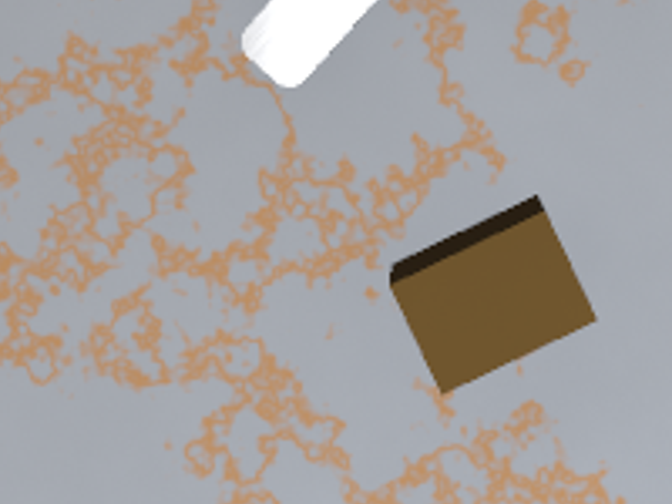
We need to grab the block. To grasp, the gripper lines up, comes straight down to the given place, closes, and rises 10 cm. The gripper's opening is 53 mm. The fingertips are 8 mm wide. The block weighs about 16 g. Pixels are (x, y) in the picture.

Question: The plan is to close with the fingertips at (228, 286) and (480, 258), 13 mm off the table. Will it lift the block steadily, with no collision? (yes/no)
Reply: no
